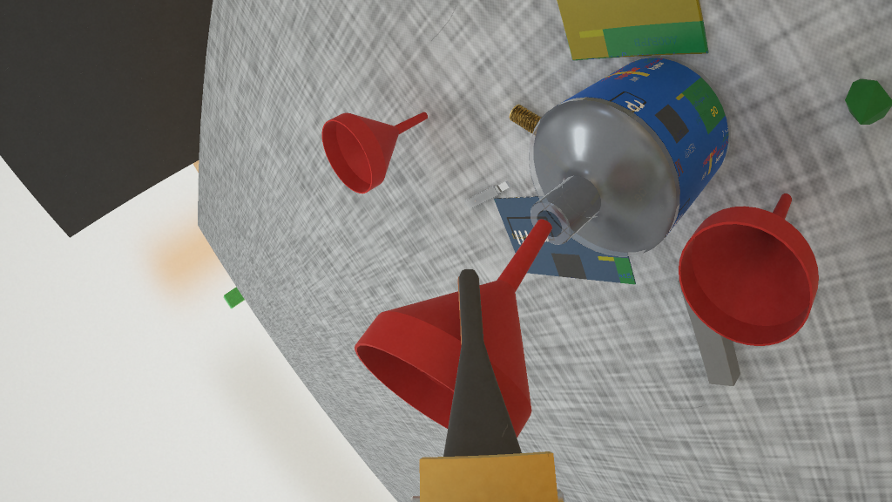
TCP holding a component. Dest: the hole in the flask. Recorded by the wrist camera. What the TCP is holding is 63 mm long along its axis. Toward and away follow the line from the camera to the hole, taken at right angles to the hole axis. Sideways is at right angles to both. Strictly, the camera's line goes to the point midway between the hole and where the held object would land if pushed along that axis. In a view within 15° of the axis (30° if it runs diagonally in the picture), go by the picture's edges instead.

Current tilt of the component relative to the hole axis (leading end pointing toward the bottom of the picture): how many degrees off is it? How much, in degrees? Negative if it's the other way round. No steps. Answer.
-15

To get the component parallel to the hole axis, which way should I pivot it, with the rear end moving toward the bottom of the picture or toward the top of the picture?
up

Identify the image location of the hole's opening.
x=549, y=223

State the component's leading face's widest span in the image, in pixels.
16

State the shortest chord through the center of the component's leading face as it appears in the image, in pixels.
9

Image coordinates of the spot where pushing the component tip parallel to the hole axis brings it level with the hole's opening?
x=547, y=222

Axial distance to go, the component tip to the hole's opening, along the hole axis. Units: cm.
0.16 cm

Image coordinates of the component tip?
x=544, y=225

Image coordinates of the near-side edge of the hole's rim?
x=557, y=217

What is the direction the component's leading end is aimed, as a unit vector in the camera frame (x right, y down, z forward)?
[0.54, -0.72, 0.43]

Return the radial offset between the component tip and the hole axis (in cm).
0.06
